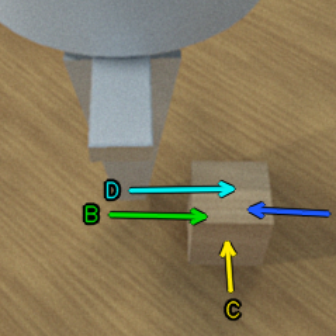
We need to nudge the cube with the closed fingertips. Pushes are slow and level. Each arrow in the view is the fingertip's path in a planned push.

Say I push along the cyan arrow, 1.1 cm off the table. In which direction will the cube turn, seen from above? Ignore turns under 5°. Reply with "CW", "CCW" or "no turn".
CW
